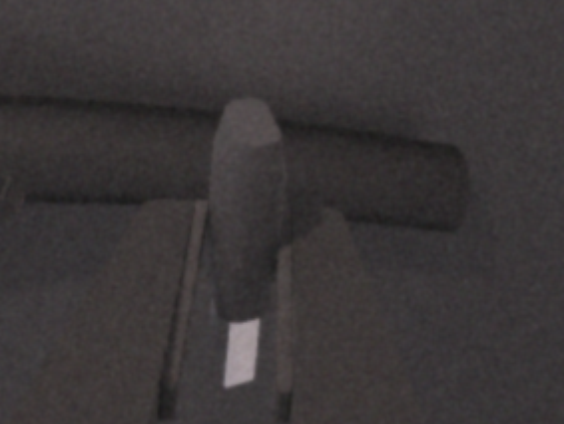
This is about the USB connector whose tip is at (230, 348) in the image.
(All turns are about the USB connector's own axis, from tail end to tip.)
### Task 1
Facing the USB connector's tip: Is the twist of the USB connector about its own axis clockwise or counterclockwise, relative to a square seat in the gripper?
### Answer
clockwise
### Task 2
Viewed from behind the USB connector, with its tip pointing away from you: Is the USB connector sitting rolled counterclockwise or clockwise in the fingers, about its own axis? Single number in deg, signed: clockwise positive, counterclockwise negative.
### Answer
-18
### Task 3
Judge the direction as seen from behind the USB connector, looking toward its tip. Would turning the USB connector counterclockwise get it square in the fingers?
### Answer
no
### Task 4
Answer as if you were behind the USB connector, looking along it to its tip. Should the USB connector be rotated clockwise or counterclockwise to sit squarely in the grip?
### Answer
clockwise
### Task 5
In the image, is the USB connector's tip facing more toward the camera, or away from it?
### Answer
away
